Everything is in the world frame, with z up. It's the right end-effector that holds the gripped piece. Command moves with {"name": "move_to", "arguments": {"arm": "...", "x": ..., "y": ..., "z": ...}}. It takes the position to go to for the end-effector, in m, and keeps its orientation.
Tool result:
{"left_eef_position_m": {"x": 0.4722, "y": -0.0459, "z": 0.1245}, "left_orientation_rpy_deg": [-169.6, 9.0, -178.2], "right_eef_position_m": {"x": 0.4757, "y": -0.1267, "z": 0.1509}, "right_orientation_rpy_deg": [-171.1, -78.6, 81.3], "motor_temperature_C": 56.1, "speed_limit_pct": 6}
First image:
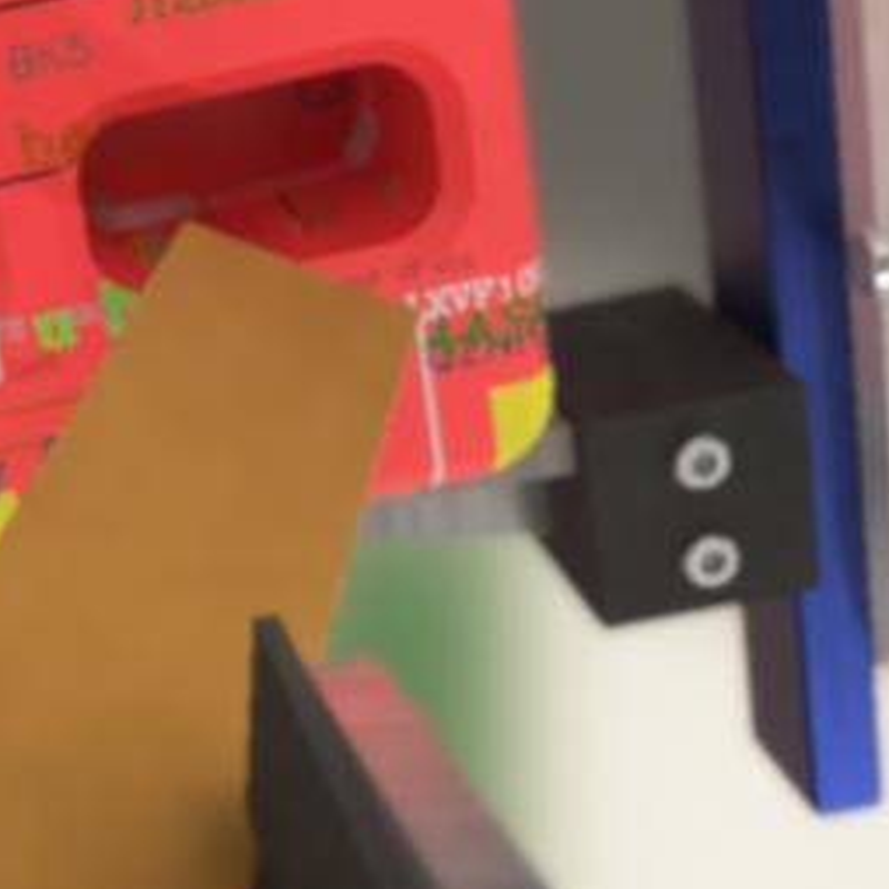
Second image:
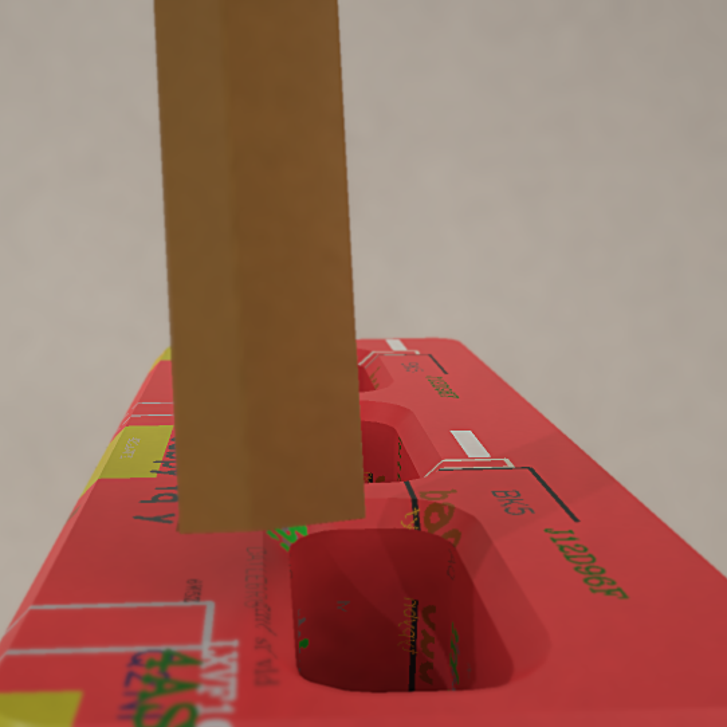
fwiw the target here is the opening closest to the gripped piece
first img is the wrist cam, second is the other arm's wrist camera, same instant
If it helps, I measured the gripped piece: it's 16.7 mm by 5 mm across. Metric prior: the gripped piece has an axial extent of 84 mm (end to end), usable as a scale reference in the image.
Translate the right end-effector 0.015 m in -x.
{"name": "move_to", "arguments": {"arm": "right", "x": 0.4607, "y": -0.1267, "z": 0.1509}}
